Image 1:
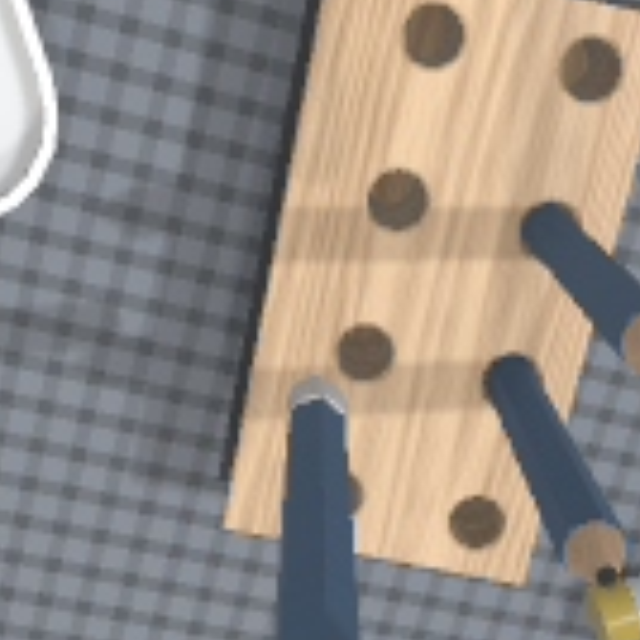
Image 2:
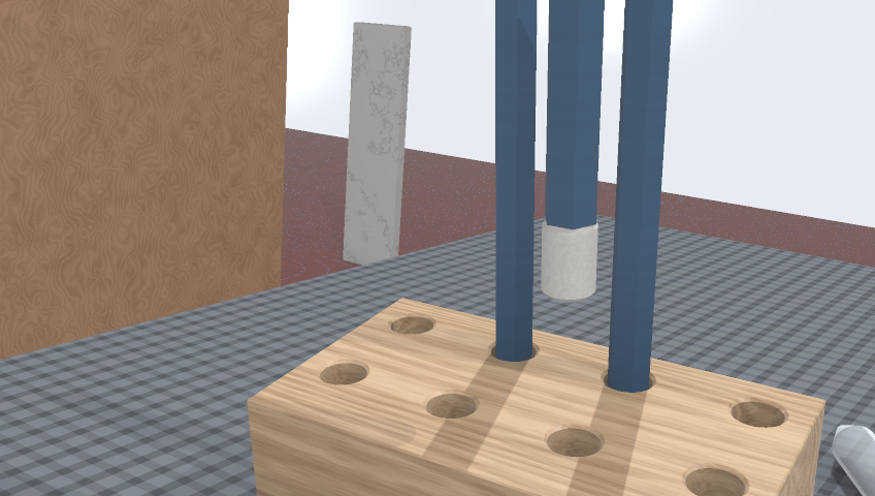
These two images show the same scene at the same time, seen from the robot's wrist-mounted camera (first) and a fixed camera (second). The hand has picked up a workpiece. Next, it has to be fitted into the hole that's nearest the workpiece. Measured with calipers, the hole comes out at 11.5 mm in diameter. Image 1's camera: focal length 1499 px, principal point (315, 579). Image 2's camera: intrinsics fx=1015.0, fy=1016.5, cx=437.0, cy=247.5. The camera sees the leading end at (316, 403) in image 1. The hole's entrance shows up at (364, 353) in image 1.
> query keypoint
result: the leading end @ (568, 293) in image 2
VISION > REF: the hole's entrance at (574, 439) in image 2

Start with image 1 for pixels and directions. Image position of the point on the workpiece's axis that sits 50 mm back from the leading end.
(316, 493)

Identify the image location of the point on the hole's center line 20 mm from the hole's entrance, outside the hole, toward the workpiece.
(368, 378)

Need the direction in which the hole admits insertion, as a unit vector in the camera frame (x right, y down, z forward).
[0.00, -0.37, 0.93]

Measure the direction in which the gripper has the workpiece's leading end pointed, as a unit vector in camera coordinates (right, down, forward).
[0.00, -0.37, 0.93]

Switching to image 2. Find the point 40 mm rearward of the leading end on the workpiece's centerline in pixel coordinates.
(574, 84)

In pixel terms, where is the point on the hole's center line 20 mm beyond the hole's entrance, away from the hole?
(576, 355)

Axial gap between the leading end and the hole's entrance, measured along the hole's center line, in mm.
38.2 mm

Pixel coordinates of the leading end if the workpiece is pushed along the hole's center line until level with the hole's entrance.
(563, 464)

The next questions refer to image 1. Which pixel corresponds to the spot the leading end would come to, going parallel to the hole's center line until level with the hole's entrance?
(316, 353)

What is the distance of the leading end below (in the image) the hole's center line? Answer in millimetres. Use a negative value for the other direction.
0.0

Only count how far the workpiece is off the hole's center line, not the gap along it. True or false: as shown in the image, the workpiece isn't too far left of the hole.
False

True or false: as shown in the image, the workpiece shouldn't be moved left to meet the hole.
True

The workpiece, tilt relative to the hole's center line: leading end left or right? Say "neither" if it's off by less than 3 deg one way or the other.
neither
